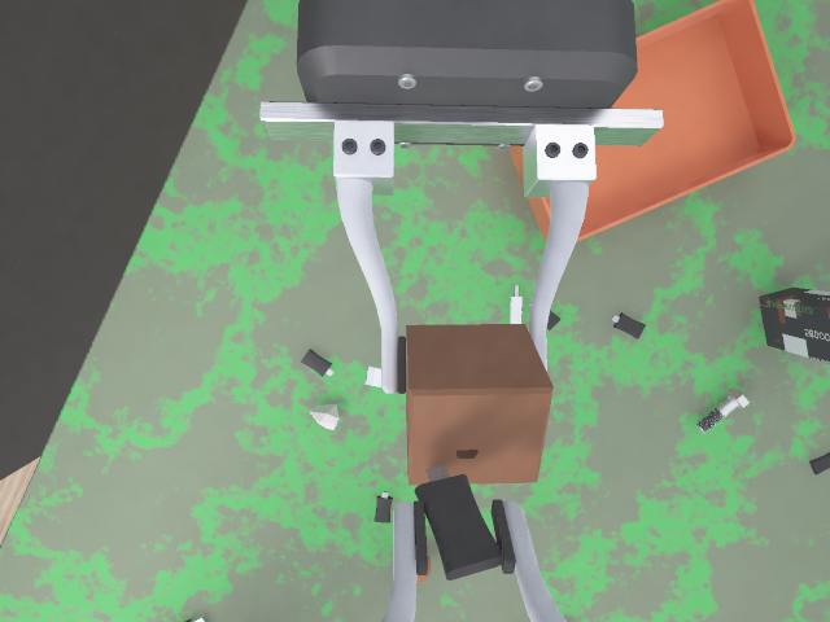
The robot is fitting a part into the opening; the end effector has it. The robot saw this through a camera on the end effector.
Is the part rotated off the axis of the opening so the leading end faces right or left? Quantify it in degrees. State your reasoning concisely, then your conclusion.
Leading end at (434, 468)
20 mm back along its center line: (464, 540)
If it were straight, that would be at (440, 538)
The difference has a component of 23.1 px right
At about 4.64 px/mm, that's 23.1 / 4.64 = 5.0 mm
Its rear end leans asin(5.0 / 20) = 14° that way, so its leading end points left
=> 14 degrees left
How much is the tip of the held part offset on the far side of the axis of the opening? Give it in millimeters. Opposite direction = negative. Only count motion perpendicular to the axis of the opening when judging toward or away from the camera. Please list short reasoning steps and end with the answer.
Leading end at (434, 468), opening at (466, 454)
Gap along the axis ≈ 0.6 mm
Pushed straight in, it lands at (434, 466)
Its miss has a component of 7.9 px away from the camera
Scale that way ≈ 2.97 px/mm
Offset = 7.9 / 2.97 = 2.7 mm
=> +2.7
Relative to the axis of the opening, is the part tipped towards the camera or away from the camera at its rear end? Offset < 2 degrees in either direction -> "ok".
away
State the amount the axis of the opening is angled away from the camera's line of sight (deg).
45
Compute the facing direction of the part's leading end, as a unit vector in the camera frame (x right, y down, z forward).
[-0.30, -0.56, 0.77]
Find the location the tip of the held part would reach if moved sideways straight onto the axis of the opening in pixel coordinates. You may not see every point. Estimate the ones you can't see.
(466, 456)
